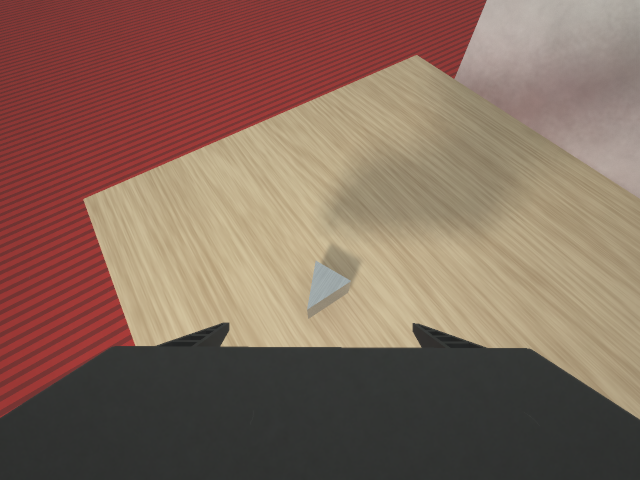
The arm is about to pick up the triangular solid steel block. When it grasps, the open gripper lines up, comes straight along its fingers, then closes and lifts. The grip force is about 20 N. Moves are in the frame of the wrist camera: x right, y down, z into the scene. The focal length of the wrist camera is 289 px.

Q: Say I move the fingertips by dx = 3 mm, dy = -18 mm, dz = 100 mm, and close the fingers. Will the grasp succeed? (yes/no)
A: no
